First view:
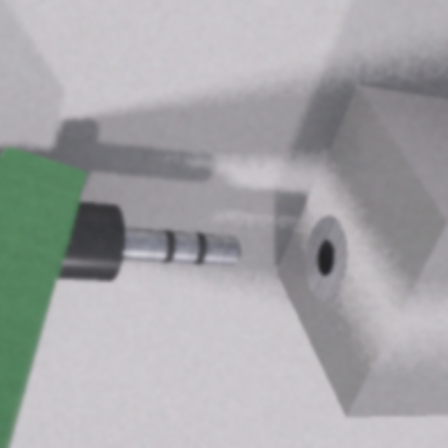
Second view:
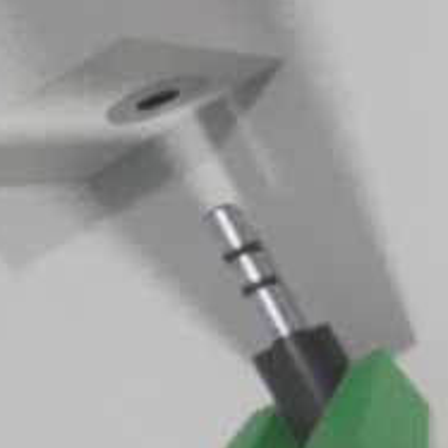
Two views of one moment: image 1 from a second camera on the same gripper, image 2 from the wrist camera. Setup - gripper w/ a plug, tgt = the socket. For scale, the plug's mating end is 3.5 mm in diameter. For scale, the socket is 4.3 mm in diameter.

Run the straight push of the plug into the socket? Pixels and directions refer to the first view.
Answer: Yes. It's lined up and straight, so slide it straight in.
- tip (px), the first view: (236,251)
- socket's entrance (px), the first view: (326,258)
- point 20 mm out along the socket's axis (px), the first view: (160,247)
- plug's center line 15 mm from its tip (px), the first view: (102,242)
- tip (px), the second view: (218,209)
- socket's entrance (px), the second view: (157,99)
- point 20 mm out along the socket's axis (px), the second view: (262,292)
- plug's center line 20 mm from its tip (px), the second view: (320,396)
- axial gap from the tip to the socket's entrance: 11.2 mm
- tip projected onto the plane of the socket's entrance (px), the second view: (158,100)
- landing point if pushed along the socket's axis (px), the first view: (325,256)
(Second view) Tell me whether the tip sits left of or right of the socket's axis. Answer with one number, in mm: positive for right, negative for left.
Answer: 0.1
